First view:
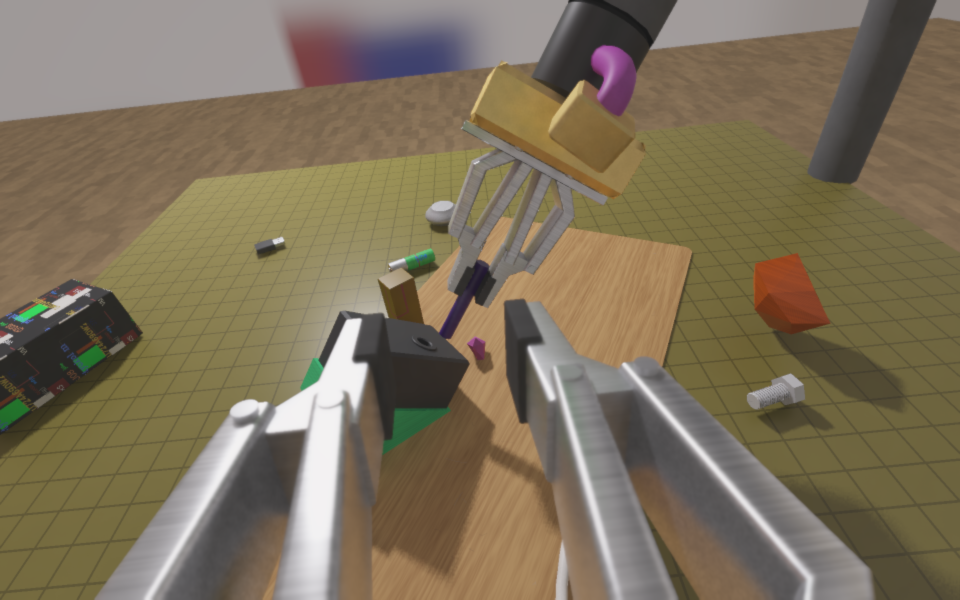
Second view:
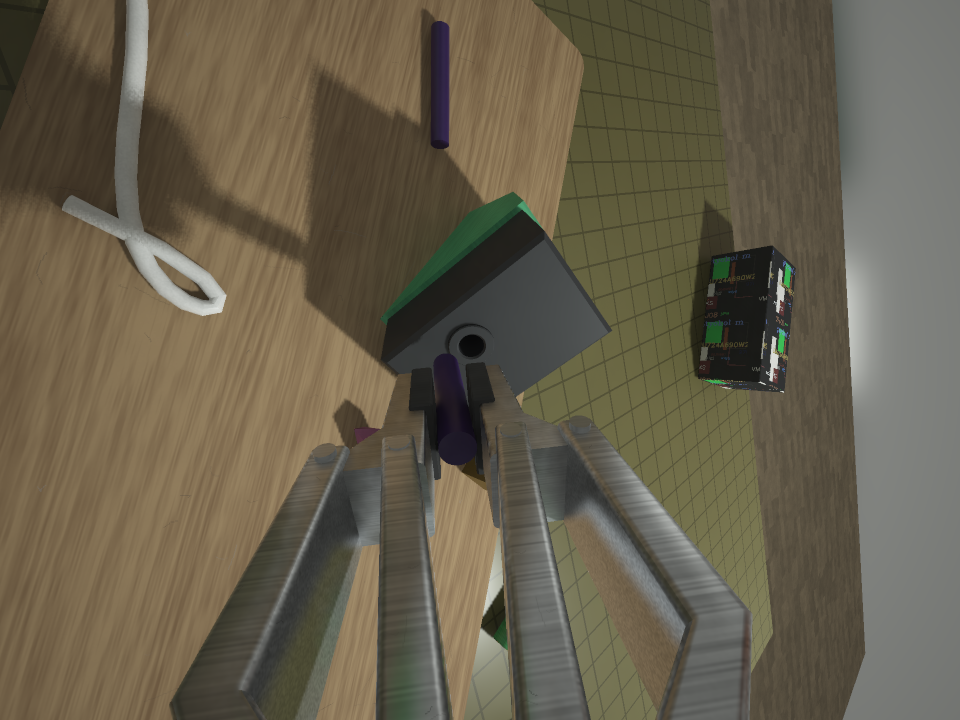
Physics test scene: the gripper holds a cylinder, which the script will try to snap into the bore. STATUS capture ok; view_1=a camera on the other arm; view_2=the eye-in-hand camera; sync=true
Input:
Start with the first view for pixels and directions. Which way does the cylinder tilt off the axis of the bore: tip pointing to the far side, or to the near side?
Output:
far side
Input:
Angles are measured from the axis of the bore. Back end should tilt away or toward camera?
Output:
away
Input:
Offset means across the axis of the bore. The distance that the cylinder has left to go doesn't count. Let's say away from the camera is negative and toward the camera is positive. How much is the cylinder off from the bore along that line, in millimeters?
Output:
-3.0 mm
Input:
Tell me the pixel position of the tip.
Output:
(445, 334)
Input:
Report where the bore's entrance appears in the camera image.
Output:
(424, 342)
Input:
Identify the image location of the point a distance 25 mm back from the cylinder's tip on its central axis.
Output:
(460, 306)
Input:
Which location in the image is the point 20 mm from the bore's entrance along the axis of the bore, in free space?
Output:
(436, 317)
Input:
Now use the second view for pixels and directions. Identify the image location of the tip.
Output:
(445, 365)
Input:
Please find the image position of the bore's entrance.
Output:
(471, 346)
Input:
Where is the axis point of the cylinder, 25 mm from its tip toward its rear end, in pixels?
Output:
(449, 390)
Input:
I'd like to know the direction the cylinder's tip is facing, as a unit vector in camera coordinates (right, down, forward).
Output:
[-0.13, -0.33, 0.93]
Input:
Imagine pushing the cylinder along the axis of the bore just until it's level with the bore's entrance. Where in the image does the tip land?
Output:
(444, 351)
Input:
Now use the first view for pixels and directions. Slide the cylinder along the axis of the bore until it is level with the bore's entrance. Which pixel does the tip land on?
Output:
(439, 347)
